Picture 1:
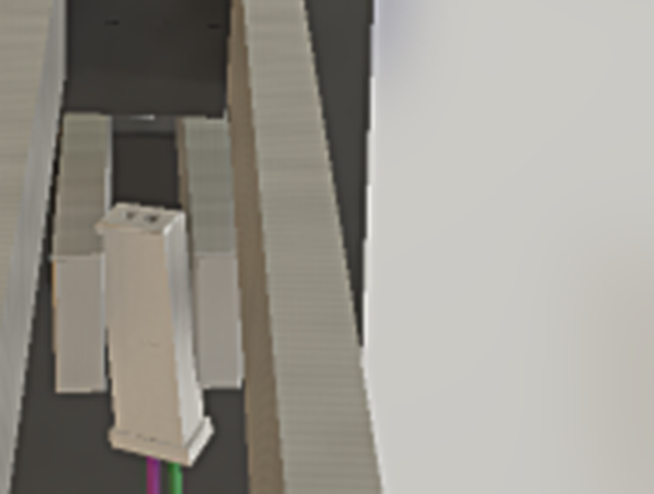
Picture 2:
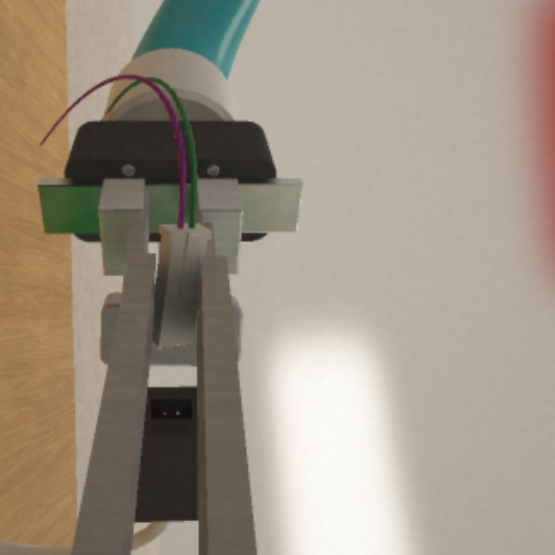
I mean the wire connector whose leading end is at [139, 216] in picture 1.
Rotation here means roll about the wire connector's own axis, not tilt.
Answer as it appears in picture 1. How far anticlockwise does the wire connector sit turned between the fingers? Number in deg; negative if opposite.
-28
